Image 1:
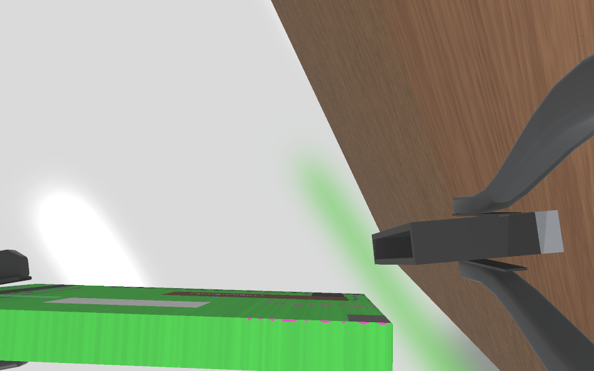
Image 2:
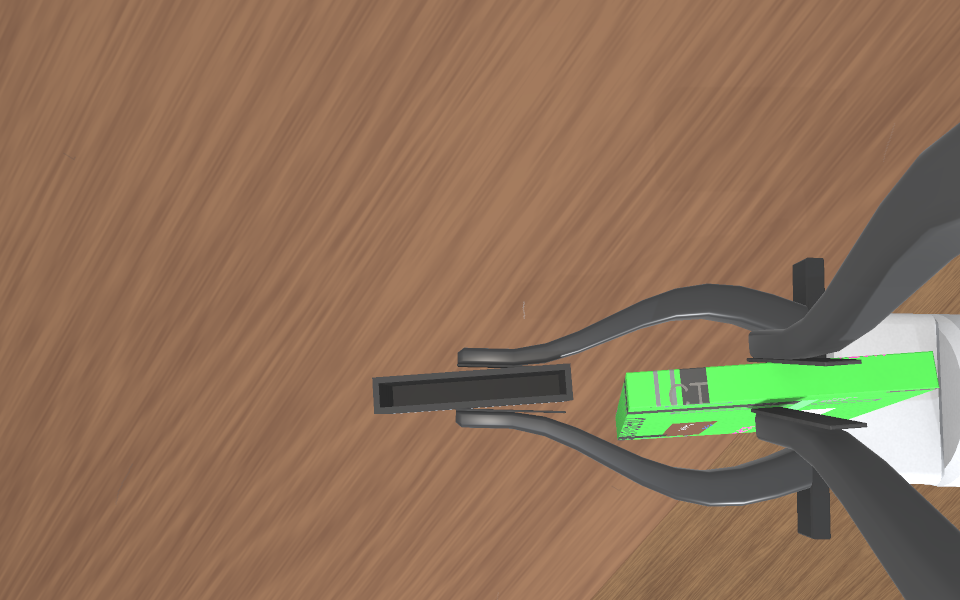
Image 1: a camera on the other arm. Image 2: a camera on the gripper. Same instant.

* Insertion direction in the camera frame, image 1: [1.00, -0.08, 0.04]
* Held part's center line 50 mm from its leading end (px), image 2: [751, 398]
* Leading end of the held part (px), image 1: [374, 323]
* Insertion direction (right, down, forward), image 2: [0.03, 0.12, 0.99]
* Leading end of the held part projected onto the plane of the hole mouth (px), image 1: [472, 314]
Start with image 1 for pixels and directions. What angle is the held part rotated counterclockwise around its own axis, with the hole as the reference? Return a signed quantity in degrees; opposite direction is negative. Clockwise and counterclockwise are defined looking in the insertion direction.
-1
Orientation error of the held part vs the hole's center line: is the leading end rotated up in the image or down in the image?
Down
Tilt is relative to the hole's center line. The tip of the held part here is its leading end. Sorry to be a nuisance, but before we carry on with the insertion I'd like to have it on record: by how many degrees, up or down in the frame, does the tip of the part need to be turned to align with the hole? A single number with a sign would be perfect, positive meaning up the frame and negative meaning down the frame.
+7°
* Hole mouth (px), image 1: [389, 247]
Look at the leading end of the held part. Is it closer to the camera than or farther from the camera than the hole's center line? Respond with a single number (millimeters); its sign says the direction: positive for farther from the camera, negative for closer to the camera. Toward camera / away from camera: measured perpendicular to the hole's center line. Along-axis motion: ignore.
-65.2
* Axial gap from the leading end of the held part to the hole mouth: 17.8 mm
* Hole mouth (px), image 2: [472, 388]
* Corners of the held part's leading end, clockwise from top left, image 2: [615, 416], [820, 402], [824, 427], [617, 440]
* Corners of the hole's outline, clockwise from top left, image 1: [373, 239], [409, 229], [413, 257], [375, 259]
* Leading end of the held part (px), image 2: [718, 421]
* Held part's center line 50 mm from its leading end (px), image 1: [101, 313]
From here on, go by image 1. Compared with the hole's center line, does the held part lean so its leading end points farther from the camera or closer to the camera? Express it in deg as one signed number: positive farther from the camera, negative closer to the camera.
-5
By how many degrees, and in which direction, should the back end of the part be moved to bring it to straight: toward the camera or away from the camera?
5°, toward the camera
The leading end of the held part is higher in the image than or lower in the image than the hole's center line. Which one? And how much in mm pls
Lower, 16.6 mm
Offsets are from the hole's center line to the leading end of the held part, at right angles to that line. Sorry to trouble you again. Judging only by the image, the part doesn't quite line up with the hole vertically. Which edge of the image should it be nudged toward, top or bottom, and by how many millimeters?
Top, 16.6 mm
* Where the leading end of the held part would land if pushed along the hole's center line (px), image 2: [703, 421]
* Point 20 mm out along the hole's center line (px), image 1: [324, 252]
